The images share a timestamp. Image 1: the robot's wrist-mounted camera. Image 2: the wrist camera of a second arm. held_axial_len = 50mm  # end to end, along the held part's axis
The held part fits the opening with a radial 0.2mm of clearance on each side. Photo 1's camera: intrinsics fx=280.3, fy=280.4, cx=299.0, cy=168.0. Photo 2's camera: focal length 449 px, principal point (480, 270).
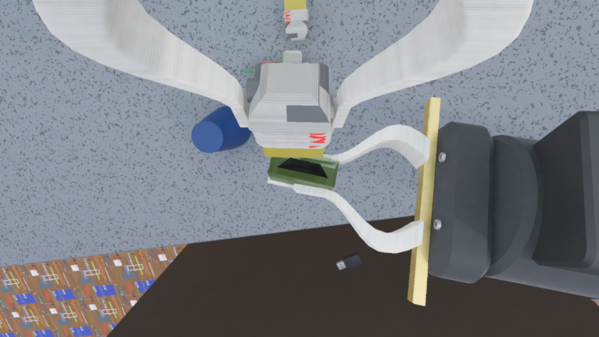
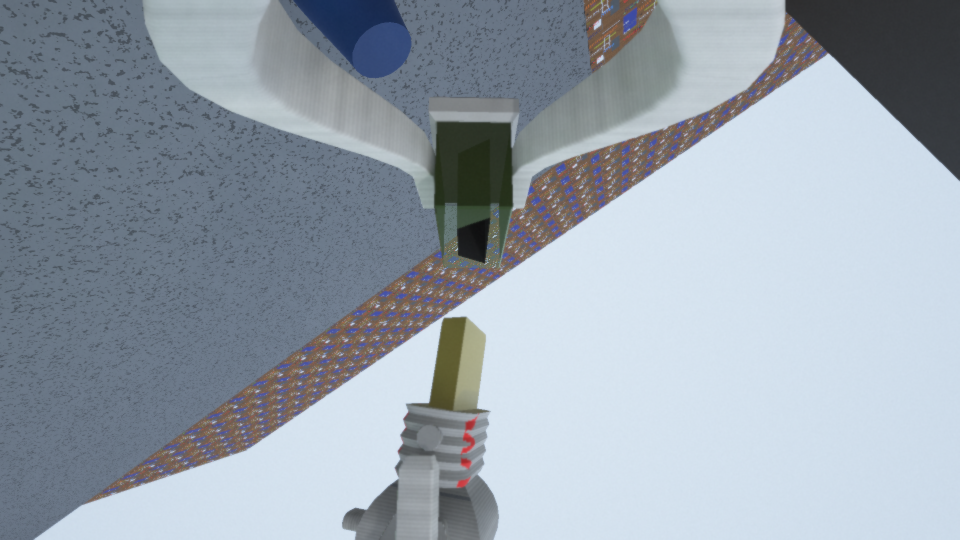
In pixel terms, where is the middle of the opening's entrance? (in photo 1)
(303, 166)
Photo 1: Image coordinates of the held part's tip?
(294, 151)
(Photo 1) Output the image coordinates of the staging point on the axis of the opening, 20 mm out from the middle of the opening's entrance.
(305, 155)
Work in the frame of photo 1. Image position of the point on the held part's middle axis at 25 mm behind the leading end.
(292, 123)
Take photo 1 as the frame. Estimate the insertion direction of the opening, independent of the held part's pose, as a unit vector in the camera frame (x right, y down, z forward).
[-0.02, 0.24, 0.97]
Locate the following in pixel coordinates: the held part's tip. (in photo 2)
(464, 325)
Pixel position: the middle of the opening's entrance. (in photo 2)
(472, 243)
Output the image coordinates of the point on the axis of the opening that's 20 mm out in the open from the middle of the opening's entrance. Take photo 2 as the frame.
(472, 333)
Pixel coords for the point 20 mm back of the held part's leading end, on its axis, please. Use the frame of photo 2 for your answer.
(450, 420)
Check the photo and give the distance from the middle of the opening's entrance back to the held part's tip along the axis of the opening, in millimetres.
17.1
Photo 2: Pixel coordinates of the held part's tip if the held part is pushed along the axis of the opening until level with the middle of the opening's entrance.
(465, 251)
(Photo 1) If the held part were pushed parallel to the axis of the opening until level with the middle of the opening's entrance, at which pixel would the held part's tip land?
(294, 161)
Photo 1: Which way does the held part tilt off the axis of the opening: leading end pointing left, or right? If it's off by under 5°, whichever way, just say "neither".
neither
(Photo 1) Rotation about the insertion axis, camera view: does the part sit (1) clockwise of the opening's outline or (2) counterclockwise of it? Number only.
2
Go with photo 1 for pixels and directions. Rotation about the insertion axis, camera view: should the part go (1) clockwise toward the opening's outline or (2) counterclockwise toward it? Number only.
1
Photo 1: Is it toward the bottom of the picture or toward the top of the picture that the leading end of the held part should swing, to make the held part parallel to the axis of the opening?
Up
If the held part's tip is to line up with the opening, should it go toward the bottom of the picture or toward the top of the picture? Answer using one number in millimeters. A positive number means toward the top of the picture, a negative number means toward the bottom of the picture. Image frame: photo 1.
-2.8
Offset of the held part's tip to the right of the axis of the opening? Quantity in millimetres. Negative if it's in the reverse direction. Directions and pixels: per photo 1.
-4.9
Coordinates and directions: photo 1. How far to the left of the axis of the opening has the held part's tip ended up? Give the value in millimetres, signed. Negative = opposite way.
4.9
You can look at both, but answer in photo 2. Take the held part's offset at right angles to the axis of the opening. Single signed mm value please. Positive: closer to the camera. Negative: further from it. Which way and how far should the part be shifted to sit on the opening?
5.4
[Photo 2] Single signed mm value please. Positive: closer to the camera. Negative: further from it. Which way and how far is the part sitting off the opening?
-5.4
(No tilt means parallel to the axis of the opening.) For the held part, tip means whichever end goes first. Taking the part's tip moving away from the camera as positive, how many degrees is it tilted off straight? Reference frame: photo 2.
-3°
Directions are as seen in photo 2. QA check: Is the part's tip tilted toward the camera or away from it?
The tip is tilted 3° toward the camera.
